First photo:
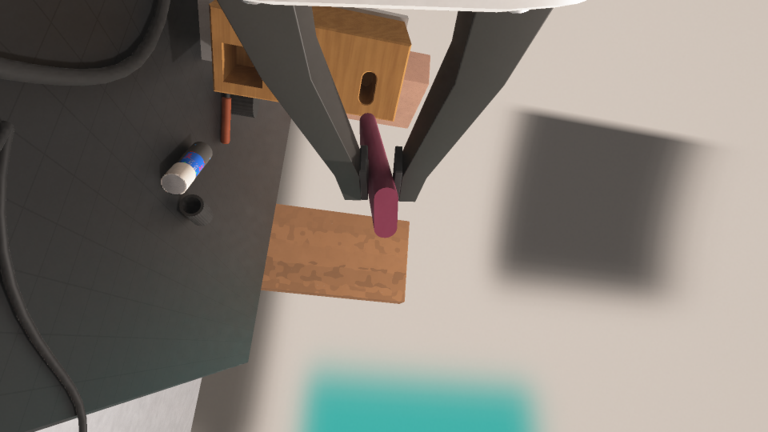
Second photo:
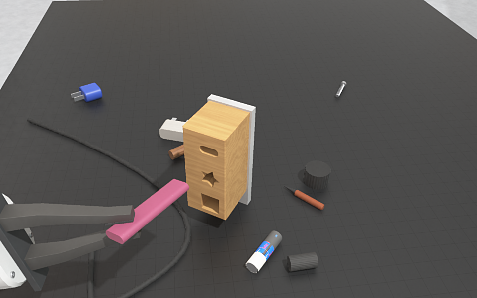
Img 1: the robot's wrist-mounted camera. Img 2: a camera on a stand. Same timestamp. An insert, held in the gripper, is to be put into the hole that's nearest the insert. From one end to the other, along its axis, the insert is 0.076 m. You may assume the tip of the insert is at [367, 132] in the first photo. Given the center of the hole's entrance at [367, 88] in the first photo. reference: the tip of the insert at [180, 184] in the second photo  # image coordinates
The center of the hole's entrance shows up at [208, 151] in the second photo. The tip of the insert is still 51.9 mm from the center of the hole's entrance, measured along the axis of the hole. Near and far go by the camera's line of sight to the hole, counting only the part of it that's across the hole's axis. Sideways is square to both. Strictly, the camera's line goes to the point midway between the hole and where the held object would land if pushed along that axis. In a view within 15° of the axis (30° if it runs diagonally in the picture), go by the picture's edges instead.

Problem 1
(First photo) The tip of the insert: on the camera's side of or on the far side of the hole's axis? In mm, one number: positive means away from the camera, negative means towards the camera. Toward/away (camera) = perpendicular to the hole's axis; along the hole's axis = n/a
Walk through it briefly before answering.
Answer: The first photo: tip at [367, 132], hole at [367, 88]
The second photo: tip at [180, 184], hole at [208, 151]
Let g be the gap along the axis, d the offset away from the first photo's camera, and s the offset to the right in the first photo
s ≈ -0.1 mm
In the first photo it looks 20.2 mm out along the axis: 0.36 g + 0.93 d = 20.2
In the second photo it looks 37.5 mm out along the axis: 0.74 g - 0.46 d - 0.49 s = 37.5
Solving: g = 51.7 mm, d = 1.7 mm
So: +1.7
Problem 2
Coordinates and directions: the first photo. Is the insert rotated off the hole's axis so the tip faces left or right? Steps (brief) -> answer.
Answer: Tip at [367, 132]
50 mm back along its center line: [378, 178]
If it were straight, that would be at [368, 191]
The difference has a component of 9.7 px right
At about 2.61 px/mm, that's 9.7 / 2.61 = 3.7 mm
Its rear end leans asin(3.7 / 50) = 4° that way, so its tip points left
So: Left
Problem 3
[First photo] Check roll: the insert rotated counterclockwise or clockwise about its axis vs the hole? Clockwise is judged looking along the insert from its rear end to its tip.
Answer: Counterclockwise
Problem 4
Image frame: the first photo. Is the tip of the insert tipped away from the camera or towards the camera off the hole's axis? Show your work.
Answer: Tip at [367, 132]
50 mm back along its center line: [378, 178]
If it were straight, that would be at [368, 191]
The difference has a component of 12.6 px towards the camera
At about 2.17 px/mm, that's 12.6 / 2.17 = 5.8 mm
Its rear end leans asin(5.8 / 50) = 7° that way, so its tip points away from the camera
So: Away
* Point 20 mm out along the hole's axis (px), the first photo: [367, 102]
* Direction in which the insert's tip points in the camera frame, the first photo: [-0.12, -0.50, 0.86]
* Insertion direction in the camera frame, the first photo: [-0.04, -0.60, 0.80]
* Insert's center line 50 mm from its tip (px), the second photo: [139, 217]
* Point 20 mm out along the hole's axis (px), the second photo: [197, 163]
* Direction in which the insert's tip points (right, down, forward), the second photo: [0.55, -0.45, 0.70]
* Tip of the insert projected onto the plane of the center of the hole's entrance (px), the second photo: [210, 151]
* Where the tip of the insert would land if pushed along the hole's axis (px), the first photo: [367, 91]
